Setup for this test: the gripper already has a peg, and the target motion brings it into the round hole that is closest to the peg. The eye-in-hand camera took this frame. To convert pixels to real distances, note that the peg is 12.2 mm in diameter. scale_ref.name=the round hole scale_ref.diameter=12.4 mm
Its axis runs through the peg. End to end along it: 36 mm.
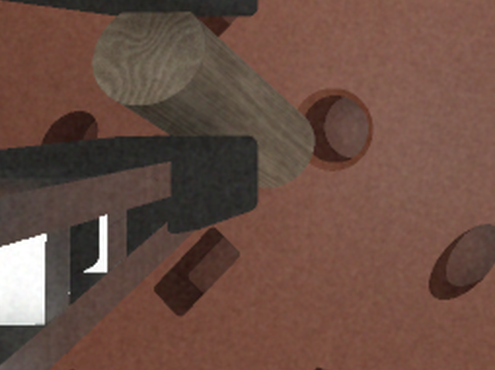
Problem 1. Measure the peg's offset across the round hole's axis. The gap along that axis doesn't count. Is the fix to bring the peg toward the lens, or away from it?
Away from the lens, 6 mm.
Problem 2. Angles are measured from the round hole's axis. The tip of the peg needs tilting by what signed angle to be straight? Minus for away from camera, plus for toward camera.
+4°
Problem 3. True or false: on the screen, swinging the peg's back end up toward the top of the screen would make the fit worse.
True
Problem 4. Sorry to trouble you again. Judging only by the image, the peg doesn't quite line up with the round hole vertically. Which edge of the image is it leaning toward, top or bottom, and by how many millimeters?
Bottom, 1 mm
